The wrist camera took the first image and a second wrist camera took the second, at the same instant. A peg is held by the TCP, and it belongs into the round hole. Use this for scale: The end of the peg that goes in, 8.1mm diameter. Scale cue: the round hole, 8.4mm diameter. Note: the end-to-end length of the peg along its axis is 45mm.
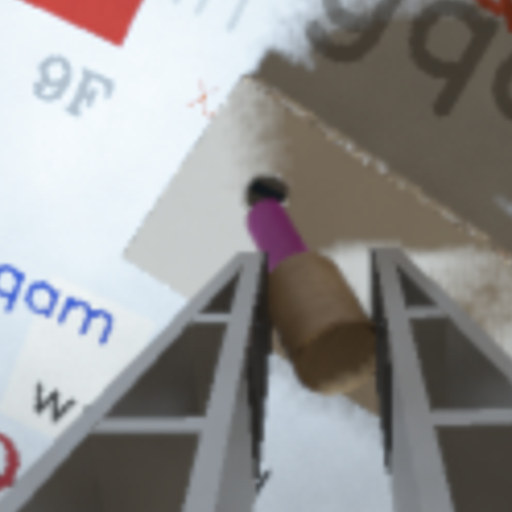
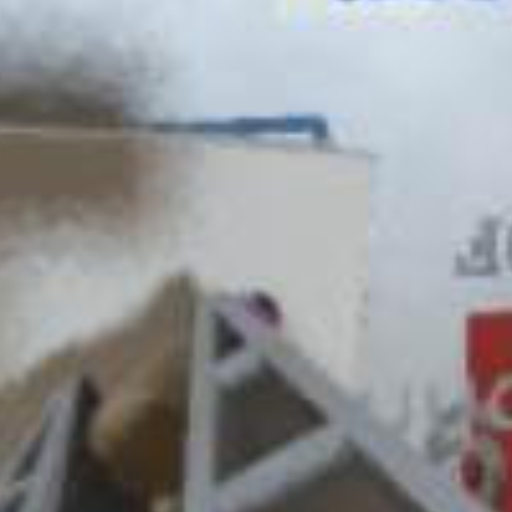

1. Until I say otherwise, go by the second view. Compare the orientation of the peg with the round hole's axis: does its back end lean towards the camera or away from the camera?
towards
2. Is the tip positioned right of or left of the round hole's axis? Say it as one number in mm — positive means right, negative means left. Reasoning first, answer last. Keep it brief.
Tip at (249, 322), round hole at (252, 318)
Gap along the axis ≈ 6.0 mm
Pushed straight in, it lands at (247, 309)
Its miss has a component of 3.9 px left
Scale that way ≈ 6.31 px/mm
Offset = 3.9 / 6.31 = 0.6 mm
=> -0.6
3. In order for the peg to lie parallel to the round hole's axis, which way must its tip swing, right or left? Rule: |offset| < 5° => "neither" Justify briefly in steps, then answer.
Tip at (249, 322)
30 mm back along its center line: (184, 399)
If it were straight, that would be at (264, 404)
The difference has a component of 78.0 px left
At about 7.7 px/mm, that's 78.0 / 7.7 = 10.1 mm
Its back end leans asin(10.1 / 30) = 20° that way, so its tip points right
=> left
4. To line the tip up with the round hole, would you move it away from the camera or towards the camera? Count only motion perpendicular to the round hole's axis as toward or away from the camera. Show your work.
The second view: tip at (249, 322), round hole at (252, 318)
The first view: tip at (264, 216), round hole at (266, 197)
Let g be the gap along the axis, d the offset away from the second view's camera, and s the offset to the right in the second view
s ≈ -0.6 mm
In the second view it looks 0.5 mm out along the axis: 0.36 g + 0.93 d = 0.5
In the first view it looks 3.6 mm out along the axis: 0.31 g - 0.94 d - 0.16 s = 3.6
Solving: g = 5.9 mm, d = -1.8 mm
=> away
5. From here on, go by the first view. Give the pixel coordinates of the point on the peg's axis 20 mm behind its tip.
(293, 271)
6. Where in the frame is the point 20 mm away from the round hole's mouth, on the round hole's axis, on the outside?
(260, 232)
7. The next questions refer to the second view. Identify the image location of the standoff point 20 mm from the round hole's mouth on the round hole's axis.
(262, 367)
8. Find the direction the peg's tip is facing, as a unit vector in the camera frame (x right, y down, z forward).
[0.32, -0.36, 0.88]
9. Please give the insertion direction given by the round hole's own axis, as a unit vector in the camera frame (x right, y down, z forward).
[-0.03, -0.38, 0.92]
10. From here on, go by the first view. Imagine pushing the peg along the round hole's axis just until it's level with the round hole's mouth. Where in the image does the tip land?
(266, 206)
